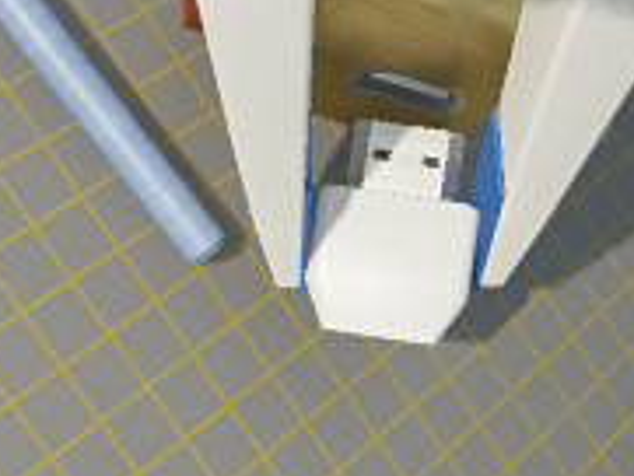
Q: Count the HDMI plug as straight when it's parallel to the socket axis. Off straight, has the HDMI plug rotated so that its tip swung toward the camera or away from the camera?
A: Toward the camera

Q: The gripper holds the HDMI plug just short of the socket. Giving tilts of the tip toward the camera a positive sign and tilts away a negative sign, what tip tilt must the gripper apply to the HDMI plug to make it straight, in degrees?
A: -16°

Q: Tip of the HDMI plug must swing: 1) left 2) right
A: 1
